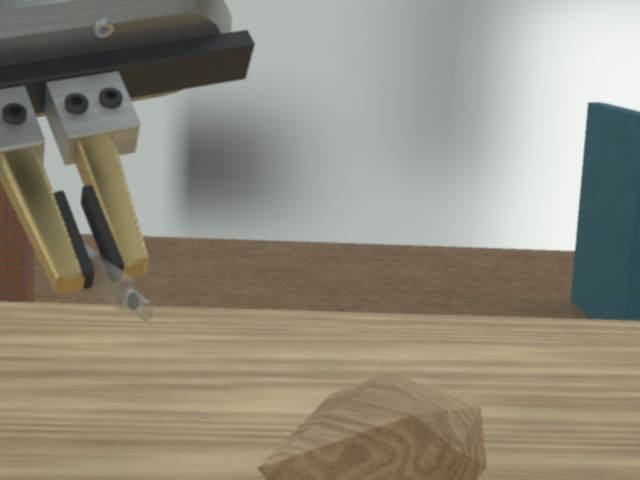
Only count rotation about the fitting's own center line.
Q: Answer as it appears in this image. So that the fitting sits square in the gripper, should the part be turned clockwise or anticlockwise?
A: anticlockwise
